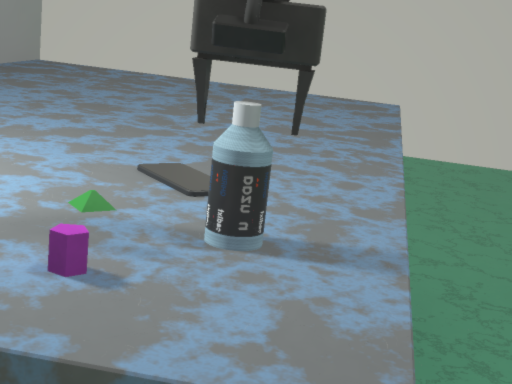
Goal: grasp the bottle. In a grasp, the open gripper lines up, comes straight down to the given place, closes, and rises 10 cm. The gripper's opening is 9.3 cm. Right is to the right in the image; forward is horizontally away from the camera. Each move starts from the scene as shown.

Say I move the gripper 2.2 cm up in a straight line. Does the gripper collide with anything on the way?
No.

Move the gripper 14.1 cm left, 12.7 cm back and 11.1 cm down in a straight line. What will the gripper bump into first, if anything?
The bottle

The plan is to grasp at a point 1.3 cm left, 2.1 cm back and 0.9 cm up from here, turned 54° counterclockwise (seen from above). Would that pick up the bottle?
Yes.

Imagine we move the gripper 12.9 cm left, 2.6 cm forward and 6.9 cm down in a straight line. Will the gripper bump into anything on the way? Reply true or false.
true

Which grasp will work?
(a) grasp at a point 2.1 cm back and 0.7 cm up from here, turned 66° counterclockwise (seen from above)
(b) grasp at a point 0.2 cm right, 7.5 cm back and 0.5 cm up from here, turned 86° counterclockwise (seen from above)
(a)

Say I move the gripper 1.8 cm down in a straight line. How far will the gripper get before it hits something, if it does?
All the way

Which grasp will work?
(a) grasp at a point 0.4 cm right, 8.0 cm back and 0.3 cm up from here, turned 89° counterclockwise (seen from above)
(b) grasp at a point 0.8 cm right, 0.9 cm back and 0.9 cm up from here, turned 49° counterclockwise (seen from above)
(b)

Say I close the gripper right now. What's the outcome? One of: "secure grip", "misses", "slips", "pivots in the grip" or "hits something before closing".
slips

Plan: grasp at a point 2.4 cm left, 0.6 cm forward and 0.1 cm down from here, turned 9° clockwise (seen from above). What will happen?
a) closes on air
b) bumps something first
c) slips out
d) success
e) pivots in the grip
c

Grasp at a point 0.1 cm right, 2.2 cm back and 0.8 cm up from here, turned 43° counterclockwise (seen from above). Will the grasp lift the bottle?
Yes
